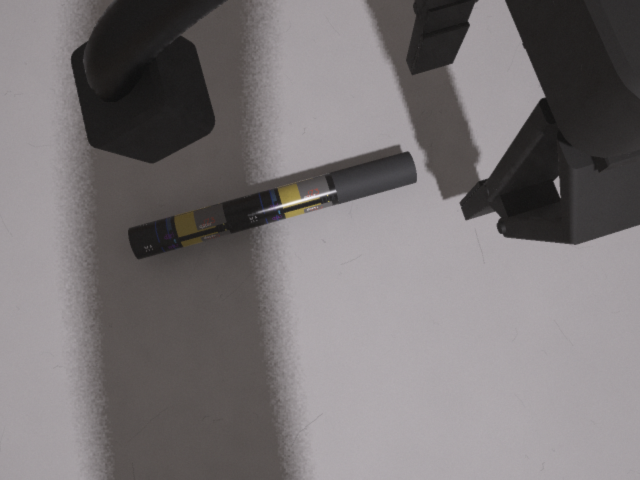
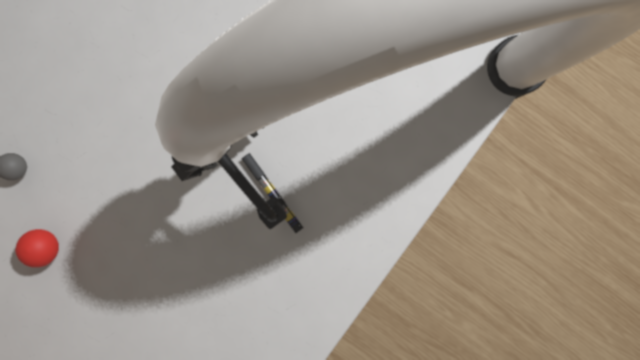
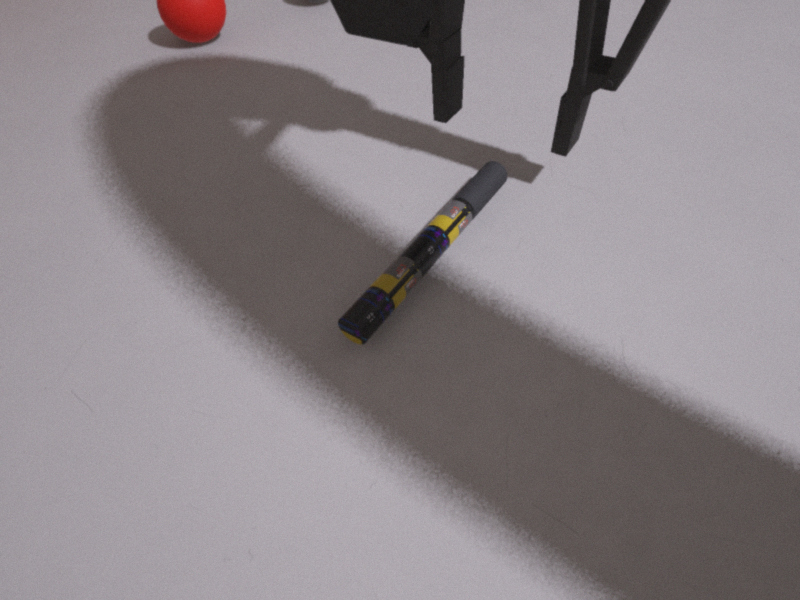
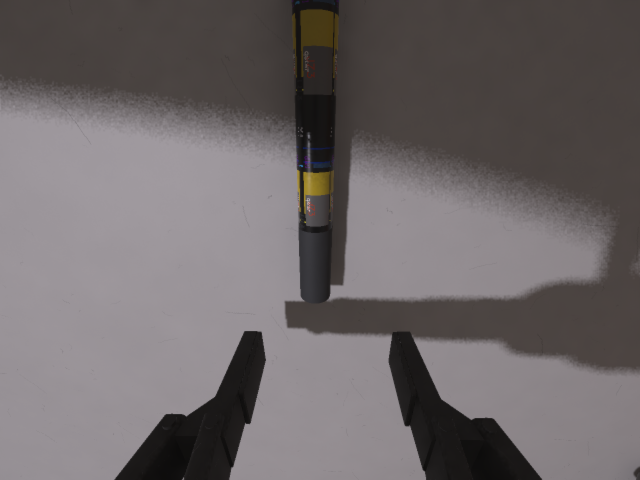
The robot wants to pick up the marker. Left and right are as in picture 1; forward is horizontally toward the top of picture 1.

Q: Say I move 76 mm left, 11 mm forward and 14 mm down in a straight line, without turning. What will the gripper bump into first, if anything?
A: The marker
